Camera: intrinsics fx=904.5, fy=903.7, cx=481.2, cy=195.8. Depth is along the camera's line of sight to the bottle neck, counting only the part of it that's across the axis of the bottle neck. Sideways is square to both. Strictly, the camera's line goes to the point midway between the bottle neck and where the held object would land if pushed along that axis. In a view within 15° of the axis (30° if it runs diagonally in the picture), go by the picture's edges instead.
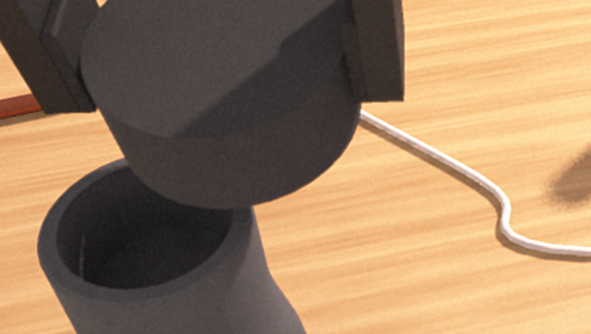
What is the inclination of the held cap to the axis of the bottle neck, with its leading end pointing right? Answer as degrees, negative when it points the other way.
5
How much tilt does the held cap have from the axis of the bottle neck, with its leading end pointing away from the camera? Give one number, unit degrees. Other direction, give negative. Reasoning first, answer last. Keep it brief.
If it were straight, the held cap would be seen about 49° from end-on
It's seen about 42° from end-on
Its rear end leans 49 - 42 = 7° toward the camera, so its leading end points away from the camera
Answer: 7
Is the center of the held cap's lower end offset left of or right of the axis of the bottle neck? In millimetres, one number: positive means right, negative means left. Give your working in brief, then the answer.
Leading end at (242, 111), bottle neck at (146, 220)
Gap along the axis ≈ 13.4 mm
Pushed straight on, it lands at (255, 167)
Its miss has a component of 119.4 px right
Scale that way ≈ 6.04 px/mm
Offset = 119.4 / 6.04 = 19.8 mm
Answer: 19.8
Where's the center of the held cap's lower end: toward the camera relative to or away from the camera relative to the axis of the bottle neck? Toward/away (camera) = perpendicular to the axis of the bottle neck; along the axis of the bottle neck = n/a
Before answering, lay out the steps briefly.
Leading end at (242, 111), bottle neck at (146, 220)
Gap along the axis ≈ 13.4 mm
Pushed straight on, it lands at (255, 167)
Its miss has a component of 22.8 px away from the camera
Scale that way ≈ 4.1 px/mm
Offset = 22.8 / 4.1 = 5.6 mm
Answer: away
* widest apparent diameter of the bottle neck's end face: 213 px
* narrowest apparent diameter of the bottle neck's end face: 143 px
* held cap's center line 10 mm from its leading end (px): (228, 70)
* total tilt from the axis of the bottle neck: 8 degrees
